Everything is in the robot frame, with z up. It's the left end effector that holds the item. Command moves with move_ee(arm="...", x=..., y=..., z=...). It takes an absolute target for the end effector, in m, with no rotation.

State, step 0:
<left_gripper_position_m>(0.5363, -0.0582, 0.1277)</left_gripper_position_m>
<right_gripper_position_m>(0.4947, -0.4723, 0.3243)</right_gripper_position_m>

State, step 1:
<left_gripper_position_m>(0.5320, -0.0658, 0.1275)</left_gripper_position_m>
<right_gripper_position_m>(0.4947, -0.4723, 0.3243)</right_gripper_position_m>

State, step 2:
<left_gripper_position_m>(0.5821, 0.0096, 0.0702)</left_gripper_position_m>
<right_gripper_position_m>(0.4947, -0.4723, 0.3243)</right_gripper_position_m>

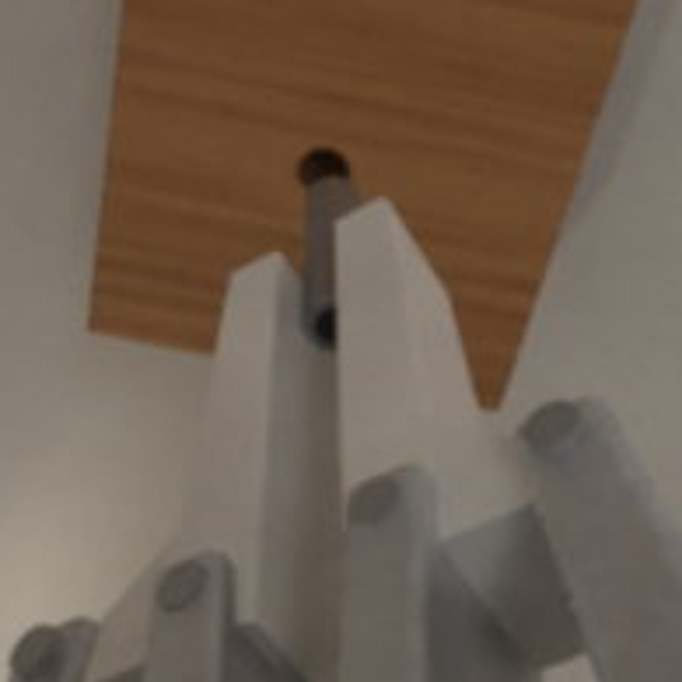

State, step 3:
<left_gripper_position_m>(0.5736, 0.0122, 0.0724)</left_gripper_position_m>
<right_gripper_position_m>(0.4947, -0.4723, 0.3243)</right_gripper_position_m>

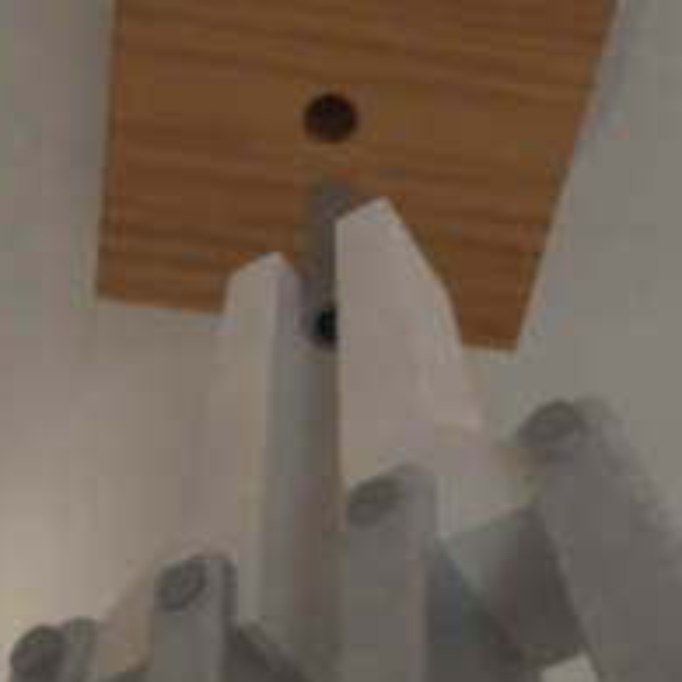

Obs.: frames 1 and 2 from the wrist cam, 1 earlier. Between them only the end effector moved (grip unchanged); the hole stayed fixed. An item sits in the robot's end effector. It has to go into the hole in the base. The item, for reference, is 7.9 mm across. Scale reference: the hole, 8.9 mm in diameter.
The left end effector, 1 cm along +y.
move_ee(arm="left", x=0.5736, y=0.0222, z=0.0724)
